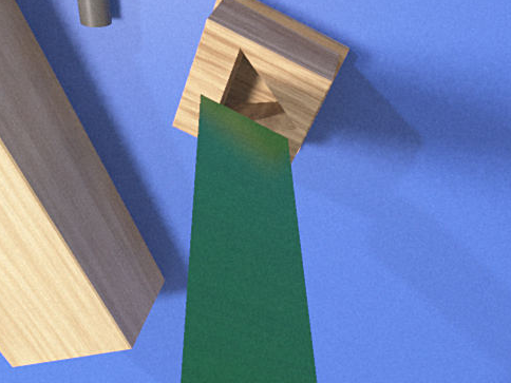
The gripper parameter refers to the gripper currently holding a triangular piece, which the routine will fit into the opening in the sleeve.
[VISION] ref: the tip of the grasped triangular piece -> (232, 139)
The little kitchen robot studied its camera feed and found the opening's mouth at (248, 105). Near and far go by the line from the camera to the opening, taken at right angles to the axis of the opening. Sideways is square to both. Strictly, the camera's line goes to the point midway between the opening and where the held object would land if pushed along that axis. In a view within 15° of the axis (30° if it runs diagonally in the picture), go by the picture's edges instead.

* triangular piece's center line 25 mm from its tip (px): (232, 194)
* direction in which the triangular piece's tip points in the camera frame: [-0.04, -0.73, 0.68]
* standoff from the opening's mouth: 0.0139 m
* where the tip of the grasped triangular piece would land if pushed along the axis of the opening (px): (242, 118)
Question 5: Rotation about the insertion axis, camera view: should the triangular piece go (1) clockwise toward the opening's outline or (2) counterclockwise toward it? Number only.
1
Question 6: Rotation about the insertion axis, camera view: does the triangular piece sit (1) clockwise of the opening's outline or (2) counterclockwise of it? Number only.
2
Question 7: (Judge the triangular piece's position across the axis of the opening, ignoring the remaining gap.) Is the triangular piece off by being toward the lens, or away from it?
Away from the lens, 4.1 mm.
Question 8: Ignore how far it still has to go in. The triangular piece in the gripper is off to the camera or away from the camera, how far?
Away from the camera, 4.1 mm.
